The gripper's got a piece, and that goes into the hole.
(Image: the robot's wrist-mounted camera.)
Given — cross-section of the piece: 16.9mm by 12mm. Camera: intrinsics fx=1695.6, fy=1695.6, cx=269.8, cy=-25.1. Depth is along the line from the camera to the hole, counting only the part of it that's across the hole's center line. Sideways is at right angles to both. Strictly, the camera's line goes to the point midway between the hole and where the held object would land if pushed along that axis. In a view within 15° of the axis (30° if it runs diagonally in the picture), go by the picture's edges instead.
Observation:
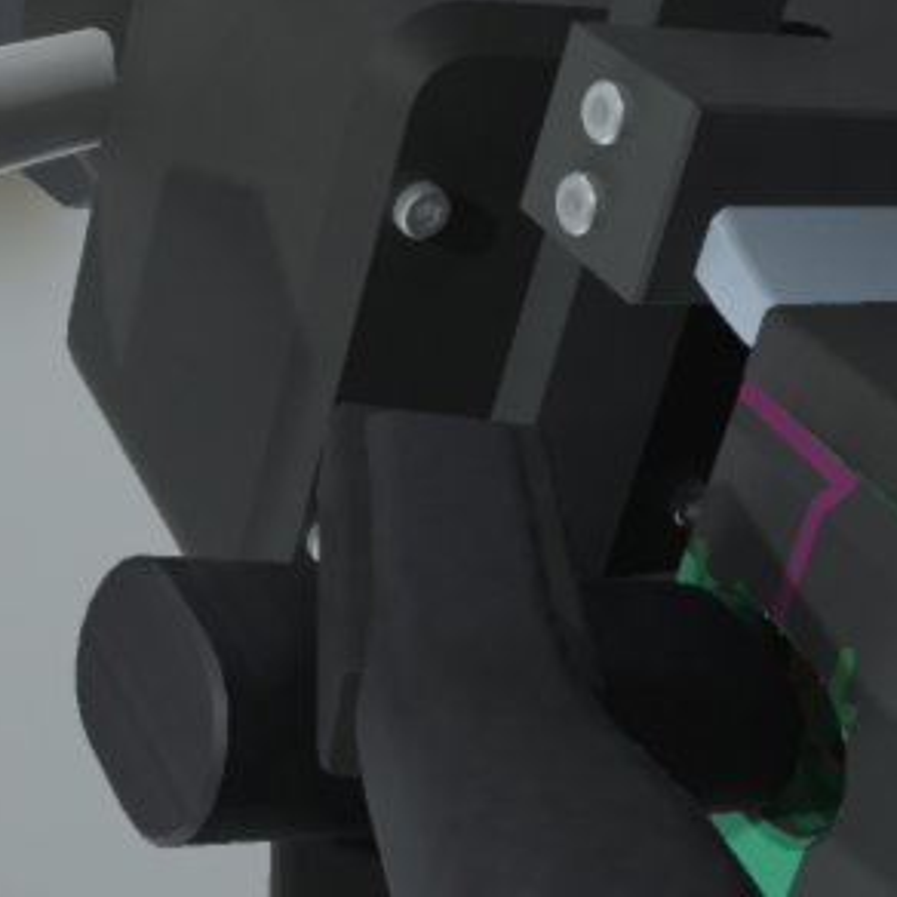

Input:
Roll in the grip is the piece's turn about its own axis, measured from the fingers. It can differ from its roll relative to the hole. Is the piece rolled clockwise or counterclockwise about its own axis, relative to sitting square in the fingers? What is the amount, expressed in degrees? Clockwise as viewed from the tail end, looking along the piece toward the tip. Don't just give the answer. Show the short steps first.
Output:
Across its tip, its midline runs from [681, 756] to [745, 628]
Square in the fingers, that would run from [681, 756] to [746, 629]
So it's rolled about 0°
Answer: 0°
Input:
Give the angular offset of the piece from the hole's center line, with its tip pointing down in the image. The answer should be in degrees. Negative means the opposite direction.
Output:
4
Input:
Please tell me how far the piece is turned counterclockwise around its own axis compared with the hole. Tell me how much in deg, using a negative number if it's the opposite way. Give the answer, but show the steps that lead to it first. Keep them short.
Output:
Across its tip, its midline runs from [681, 756] to [745, 628]
Matched to the hole, that would run from [680, 755] to [746, 629]
So it's rolled about 1° counterclockwise
Answer: 1
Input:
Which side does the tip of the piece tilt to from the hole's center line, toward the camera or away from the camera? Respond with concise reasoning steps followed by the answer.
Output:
If it were straight, the piece would be seen about 53° from end-on
It's seen about 40° from end-on
Its tail end leans 53 - 40 = 13° toward the camera, so its tip points away from the camera
Answer: Away
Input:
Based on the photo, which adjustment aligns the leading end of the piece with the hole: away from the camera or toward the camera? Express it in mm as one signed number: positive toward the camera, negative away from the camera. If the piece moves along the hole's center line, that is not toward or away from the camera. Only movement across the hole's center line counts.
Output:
1.8
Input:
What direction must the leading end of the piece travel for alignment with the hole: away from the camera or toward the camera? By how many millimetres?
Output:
Toward, 1.8 mm
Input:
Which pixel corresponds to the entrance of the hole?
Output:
[753, 713]
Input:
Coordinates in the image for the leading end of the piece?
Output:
[713, 693]
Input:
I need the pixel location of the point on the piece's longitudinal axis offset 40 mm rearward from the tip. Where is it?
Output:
[261, 694]
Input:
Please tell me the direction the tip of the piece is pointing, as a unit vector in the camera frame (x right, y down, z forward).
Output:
[0.81, 0.23, 0.54]
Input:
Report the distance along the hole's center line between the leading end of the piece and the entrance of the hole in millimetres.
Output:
1.8 mm
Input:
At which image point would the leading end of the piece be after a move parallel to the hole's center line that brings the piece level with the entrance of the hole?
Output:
[733, 691]
